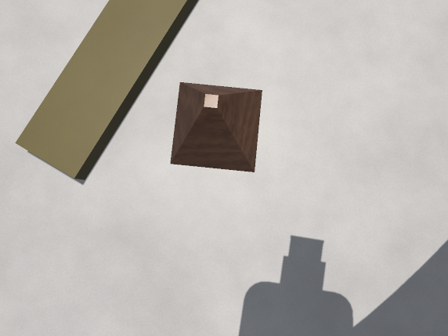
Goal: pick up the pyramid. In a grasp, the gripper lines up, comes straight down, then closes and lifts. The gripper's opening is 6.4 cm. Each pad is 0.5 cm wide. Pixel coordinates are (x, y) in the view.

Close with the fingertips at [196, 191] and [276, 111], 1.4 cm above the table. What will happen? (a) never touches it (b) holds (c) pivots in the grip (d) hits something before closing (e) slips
e
